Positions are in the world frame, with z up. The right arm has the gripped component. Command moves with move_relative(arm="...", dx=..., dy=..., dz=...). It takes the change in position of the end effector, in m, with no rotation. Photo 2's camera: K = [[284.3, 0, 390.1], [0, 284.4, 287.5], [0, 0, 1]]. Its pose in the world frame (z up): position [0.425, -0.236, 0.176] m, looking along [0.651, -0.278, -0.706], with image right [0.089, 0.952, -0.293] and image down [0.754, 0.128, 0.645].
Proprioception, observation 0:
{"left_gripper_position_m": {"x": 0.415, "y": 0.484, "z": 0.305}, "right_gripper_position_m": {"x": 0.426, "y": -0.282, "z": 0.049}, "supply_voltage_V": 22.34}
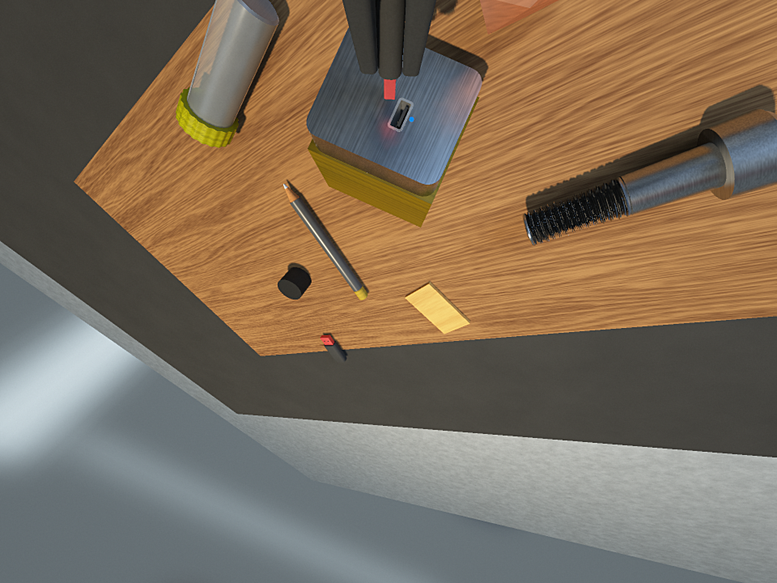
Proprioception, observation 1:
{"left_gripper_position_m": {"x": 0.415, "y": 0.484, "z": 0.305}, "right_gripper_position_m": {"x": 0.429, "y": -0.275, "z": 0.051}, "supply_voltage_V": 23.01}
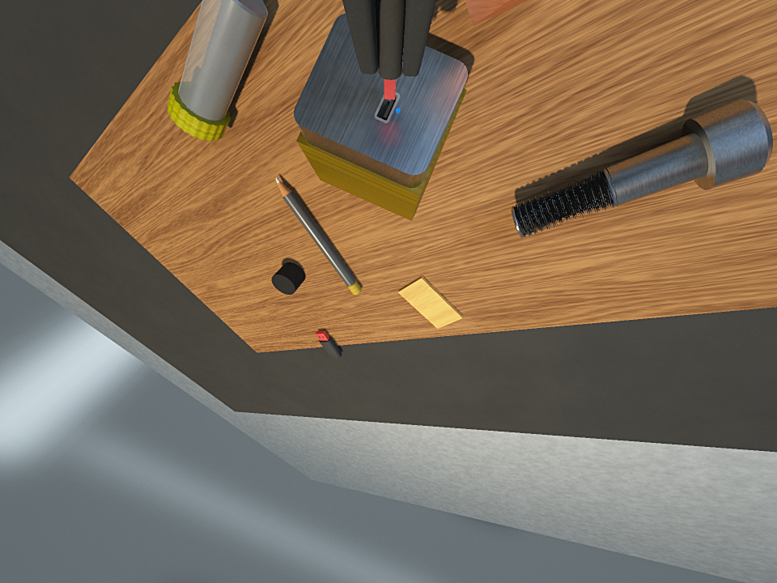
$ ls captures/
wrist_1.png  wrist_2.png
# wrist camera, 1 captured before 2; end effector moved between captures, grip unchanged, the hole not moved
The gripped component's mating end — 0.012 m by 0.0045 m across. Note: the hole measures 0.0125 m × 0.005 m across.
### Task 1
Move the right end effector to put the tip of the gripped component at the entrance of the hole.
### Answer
move_relative(arm="right", dx=0.008, dy=-0.003, dz=-0.004)

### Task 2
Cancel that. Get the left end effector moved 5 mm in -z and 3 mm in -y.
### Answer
move_relative(arm="left", dx=0.000, dy=-0.003, dz=-0.005)
